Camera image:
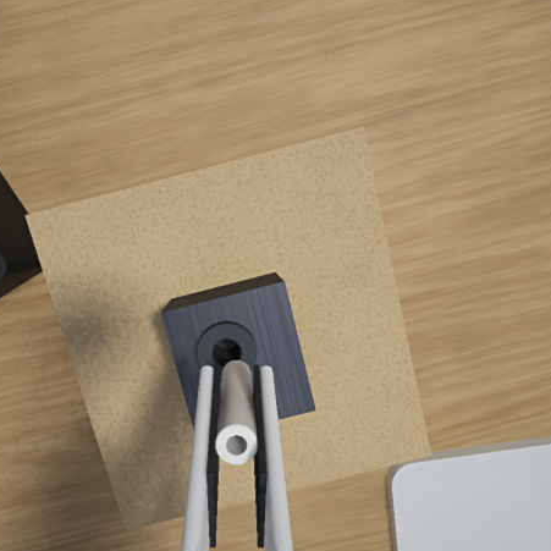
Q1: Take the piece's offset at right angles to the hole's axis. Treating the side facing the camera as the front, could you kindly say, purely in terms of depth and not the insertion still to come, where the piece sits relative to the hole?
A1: Behind it
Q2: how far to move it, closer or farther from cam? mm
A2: closer, 2.6 mm
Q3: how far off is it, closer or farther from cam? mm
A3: farther, 2.6 mm
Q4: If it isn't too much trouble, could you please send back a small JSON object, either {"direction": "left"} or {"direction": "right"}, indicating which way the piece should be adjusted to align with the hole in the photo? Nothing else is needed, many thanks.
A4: {"direction": "left"}
